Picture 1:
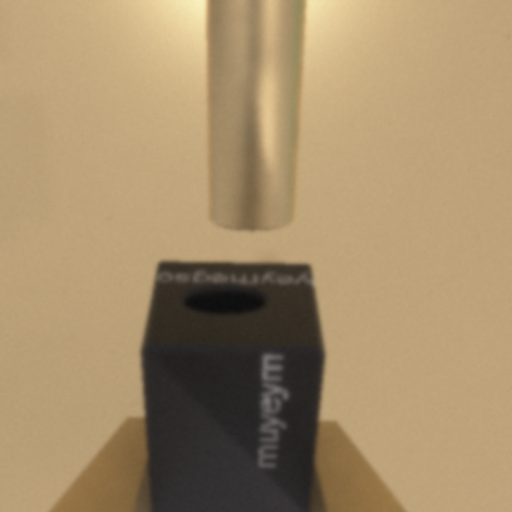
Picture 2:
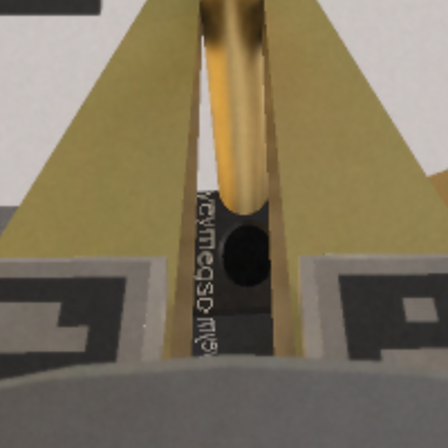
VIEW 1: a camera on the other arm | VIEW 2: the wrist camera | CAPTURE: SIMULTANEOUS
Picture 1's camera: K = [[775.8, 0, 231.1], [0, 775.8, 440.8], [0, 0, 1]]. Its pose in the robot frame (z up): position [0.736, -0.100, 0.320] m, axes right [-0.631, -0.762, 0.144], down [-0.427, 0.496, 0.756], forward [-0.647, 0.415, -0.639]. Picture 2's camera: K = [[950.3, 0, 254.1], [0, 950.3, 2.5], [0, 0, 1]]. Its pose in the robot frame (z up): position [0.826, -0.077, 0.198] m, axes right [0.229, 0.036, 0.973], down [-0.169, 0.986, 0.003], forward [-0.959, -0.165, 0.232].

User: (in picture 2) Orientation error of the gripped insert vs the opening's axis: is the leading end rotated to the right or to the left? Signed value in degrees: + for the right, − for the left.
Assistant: -0.8
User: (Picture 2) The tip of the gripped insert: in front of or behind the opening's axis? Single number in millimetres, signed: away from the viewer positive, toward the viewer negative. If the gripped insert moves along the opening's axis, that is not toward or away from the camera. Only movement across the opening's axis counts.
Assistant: 3.6
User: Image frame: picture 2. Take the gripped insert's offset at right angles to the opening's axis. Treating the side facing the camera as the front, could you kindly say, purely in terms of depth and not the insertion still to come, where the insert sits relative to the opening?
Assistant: Behind it
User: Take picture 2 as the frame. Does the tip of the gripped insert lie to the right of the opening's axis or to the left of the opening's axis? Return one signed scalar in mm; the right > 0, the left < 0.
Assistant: 0.4
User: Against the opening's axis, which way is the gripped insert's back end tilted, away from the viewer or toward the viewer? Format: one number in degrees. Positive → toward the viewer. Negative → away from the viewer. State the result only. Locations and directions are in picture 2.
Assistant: 0.6
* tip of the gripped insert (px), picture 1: (251, 219)
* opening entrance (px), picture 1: (224, 299)
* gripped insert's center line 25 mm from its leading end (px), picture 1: (256, 10)
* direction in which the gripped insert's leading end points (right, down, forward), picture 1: [0.00, 0.78, 0.63]
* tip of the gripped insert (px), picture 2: (243, 185)
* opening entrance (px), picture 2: (247, 252)
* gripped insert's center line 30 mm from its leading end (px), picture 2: (233, 42)
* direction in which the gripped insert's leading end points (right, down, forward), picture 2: [0.04, 0.77, 0.64]
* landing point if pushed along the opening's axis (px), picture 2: (248, 233)
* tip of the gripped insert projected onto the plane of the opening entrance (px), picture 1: (249, 300)
